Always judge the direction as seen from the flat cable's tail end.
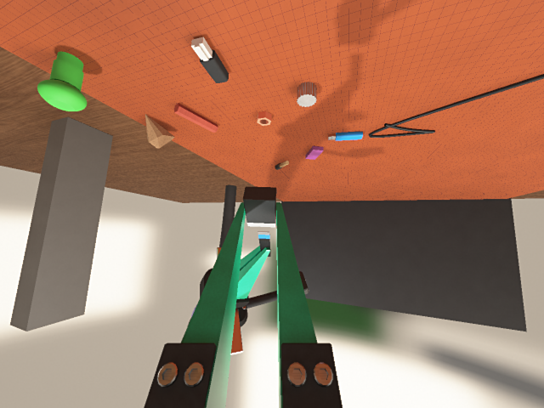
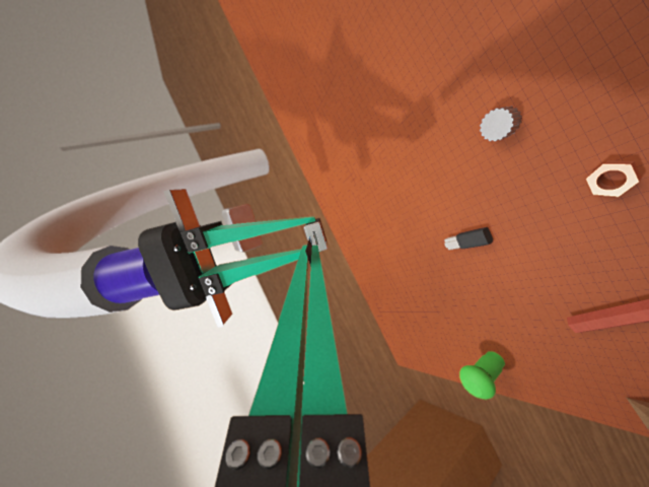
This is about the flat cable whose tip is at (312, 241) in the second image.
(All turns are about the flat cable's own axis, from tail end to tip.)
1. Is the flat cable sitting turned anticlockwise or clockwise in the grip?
anticlockwise
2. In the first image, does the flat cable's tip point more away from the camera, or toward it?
toward
